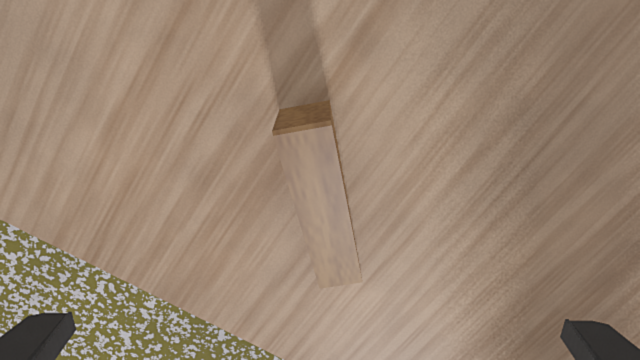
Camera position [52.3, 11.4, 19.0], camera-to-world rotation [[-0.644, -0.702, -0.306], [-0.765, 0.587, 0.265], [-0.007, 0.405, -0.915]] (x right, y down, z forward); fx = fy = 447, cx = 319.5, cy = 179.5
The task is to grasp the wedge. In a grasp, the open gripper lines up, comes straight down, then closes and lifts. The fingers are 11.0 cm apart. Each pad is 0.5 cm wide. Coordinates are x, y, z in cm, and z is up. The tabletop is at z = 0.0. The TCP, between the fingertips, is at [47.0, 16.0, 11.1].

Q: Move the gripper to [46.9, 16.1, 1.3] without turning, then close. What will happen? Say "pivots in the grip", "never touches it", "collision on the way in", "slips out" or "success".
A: success

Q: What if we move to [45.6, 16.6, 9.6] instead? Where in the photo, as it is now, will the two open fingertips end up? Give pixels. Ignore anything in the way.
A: [130, 323] and [537, 329]

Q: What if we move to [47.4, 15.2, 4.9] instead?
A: [169, 175] and [488, 180]

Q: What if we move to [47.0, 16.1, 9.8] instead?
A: [97, 287] and [530, 293]

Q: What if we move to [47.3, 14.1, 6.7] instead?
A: [178, 181] and [542, 186]

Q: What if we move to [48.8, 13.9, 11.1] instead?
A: [62, 211] and [611, 219]

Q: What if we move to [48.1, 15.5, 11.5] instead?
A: [34, 290] and [564, 298]
